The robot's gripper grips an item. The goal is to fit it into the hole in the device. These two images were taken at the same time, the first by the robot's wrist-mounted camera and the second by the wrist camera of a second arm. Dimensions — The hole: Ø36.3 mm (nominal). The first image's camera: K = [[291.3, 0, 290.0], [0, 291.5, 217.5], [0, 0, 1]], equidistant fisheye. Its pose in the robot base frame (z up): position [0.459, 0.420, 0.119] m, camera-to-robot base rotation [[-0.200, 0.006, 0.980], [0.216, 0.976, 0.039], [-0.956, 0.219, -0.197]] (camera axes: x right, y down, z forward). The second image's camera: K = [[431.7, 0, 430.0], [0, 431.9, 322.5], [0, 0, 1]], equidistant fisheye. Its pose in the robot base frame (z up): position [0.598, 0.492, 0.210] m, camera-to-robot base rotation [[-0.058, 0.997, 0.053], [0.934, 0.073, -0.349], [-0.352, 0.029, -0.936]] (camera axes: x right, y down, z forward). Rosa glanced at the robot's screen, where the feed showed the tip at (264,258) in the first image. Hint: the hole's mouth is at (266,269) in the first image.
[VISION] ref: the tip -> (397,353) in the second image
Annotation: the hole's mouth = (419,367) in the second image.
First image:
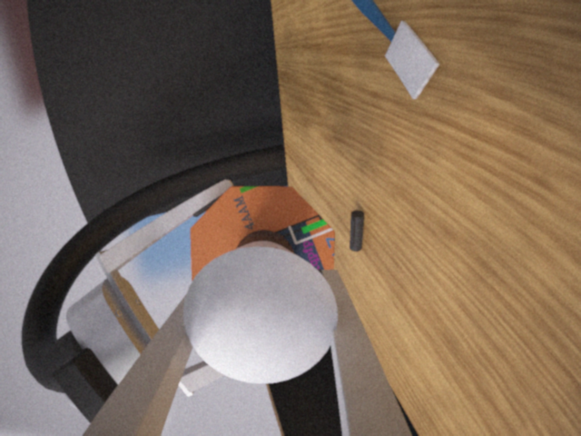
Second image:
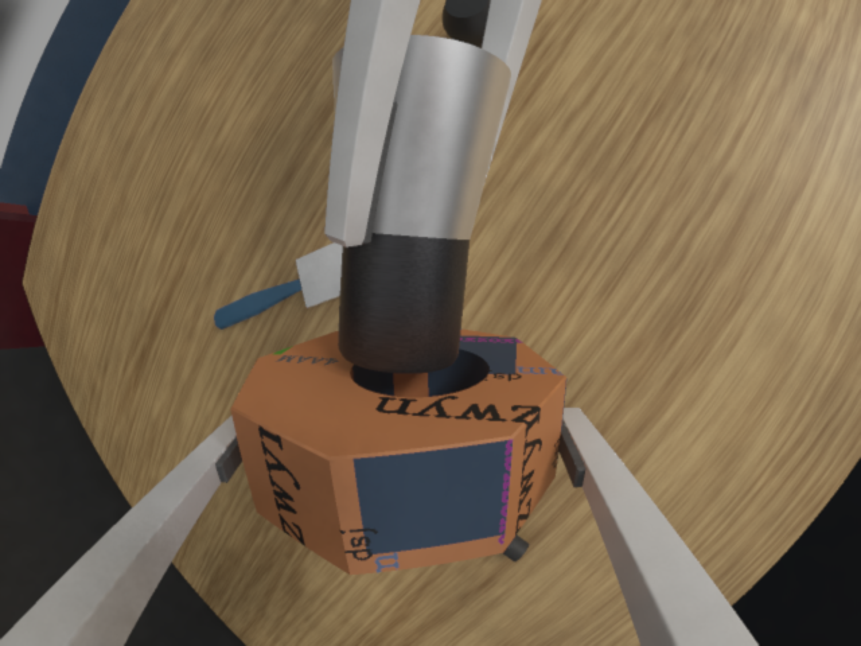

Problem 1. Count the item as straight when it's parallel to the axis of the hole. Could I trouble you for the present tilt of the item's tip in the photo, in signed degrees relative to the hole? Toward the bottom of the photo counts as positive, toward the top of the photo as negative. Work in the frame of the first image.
-4°
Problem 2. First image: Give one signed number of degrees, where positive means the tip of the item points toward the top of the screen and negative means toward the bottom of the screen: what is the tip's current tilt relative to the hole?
4
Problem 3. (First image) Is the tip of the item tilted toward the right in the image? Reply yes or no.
no
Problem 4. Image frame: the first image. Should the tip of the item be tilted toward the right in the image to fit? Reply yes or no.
yes
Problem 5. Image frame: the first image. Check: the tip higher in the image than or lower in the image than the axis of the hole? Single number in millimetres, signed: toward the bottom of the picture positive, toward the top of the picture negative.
-6.5
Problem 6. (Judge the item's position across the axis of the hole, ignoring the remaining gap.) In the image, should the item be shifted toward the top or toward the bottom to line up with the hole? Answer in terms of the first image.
Toward the bottom
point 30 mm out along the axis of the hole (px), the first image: (259,284)
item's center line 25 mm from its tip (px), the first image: (263,272)
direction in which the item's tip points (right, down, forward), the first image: [-0.07, -0.11, 0.99]
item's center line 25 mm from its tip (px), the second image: (404,259)
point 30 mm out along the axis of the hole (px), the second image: (415,251)
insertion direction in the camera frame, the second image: [0.02, 0.96, 0.27]
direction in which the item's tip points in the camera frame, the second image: [-0.09, 0.97, 0.23]
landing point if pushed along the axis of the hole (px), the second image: (398,364)
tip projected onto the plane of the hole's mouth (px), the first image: (264,257)
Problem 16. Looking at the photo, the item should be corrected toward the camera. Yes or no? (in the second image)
Yes
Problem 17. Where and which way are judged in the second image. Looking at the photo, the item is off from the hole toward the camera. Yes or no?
No
